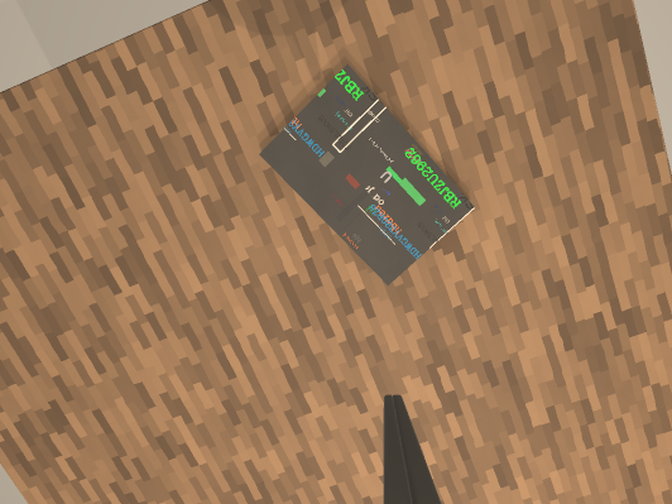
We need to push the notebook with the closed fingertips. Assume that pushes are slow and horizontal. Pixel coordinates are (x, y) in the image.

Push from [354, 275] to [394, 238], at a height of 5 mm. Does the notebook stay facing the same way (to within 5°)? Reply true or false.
false
